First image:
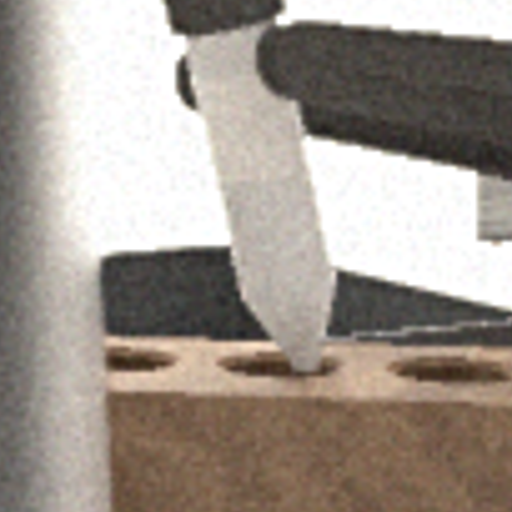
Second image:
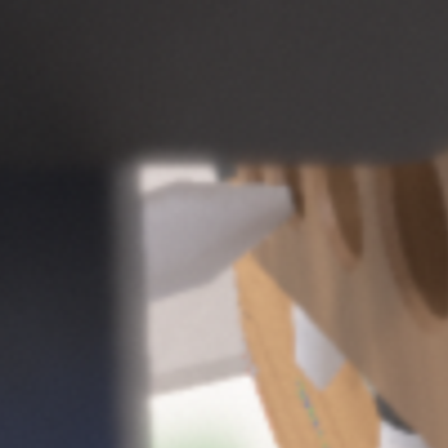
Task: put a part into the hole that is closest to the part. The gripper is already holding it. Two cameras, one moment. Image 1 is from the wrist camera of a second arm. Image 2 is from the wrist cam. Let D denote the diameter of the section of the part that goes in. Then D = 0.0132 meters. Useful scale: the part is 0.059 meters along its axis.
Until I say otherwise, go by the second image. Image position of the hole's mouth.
(282, 156)

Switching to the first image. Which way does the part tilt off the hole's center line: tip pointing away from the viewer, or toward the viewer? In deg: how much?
7° away

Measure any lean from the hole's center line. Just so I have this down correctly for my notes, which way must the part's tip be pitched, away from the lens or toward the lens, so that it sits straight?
Toward

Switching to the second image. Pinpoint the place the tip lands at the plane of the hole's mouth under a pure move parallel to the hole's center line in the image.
(295, 198)

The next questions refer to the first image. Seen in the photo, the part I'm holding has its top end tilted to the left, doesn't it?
Yes

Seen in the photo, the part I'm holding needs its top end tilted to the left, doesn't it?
No

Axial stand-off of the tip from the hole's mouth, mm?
0.5 mm

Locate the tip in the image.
(307, 368)

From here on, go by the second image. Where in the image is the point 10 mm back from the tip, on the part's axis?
(208, 227)

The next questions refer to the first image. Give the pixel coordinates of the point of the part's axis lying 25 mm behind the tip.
(268, 196)

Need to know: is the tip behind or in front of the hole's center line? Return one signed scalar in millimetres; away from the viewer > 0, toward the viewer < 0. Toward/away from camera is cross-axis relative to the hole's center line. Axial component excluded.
-4.7

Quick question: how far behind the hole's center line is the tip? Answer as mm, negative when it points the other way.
-4.7

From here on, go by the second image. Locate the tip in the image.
(291, 199)

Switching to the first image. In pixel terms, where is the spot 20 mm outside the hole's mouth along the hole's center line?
(279, 224)

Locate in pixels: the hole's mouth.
(281, 364)

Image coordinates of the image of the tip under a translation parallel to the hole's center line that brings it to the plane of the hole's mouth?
(307, 371)

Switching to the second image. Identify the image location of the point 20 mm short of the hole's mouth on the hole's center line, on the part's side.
(117, 197)

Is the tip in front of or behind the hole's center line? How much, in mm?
2.9 mm in front

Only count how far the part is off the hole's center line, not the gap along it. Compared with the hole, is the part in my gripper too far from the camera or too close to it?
It's too close to the camera.

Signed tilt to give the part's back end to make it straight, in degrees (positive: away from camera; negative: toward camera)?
-12°

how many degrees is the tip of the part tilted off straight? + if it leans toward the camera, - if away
+12°
